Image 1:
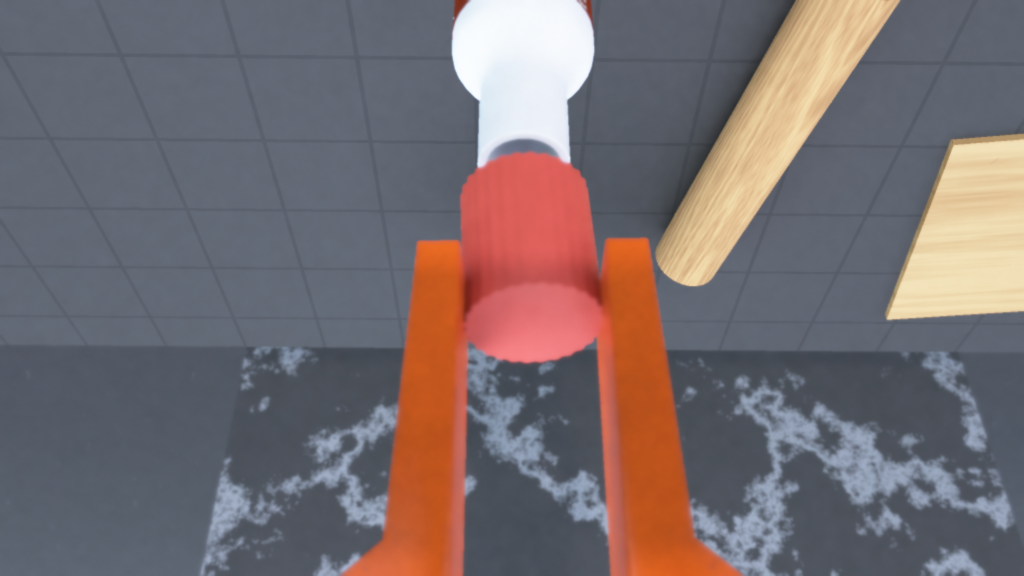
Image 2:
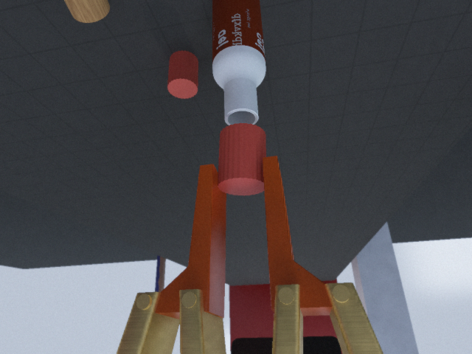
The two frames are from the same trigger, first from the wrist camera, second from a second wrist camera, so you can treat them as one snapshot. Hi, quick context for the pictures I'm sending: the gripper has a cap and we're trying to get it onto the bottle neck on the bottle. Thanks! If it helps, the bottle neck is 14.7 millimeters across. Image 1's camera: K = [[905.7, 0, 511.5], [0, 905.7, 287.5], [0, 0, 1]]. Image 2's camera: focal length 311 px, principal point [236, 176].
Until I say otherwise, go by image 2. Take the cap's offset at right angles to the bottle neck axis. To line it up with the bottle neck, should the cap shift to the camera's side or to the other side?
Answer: the camera's side
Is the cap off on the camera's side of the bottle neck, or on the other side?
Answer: the other side
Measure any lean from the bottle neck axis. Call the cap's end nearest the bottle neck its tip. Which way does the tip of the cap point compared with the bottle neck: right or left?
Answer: Right
